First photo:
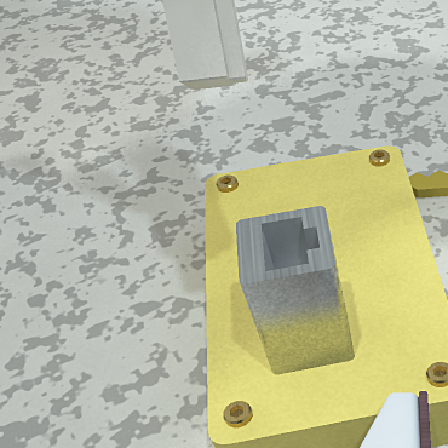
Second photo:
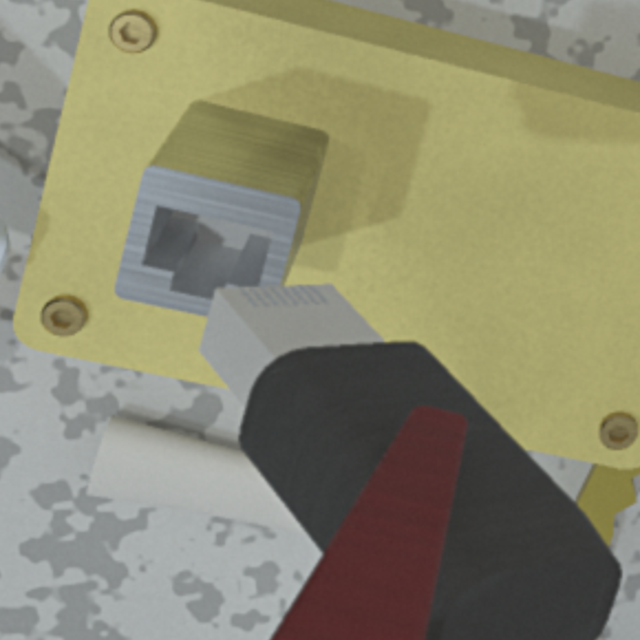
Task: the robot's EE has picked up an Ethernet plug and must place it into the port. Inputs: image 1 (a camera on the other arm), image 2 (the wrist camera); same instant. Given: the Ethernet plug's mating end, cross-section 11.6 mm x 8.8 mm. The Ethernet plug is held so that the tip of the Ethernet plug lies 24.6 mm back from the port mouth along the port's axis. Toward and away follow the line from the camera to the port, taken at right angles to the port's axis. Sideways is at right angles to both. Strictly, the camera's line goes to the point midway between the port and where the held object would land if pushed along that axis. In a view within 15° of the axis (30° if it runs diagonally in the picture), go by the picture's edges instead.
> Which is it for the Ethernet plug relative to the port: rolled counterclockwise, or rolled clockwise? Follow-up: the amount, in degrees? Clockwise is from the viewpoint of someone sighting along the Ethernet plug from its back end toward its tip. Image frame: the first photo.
0 deg
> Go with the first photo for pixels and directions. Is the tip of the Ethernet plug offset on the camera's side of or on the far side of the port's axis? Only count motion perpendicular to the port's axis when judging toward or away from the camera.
far side
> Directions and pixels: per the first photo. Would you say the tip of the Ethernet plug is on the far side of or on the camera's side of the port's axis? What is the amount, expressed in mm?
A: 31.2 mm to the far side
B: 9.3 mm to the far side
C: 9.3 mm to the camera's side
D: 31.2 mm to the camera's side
B
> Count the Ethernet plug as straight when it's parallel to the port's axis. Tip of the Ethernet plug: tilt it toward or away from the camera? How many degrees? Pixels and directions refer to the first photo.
Away, 33°
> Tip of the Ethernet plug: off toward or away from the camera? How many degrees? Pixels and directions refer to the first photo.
Toward, 33°
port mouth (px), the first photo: [284, 243]
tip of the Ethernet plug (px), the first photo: [209, 84]
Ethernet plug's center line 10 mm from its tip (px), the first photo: [194, 9]
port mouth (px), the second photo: [207, 248]
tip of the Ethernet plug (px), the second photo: [265, 315]
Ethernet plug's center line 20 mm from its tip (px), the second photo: [362, 426]
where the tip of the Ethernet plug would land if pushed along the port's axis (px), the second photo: [302, 223]
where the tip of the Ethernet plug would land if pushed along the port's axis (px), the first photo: [250, 215]
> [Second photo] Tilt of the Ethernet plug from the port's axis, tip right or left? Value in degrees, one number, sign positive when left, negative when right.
34
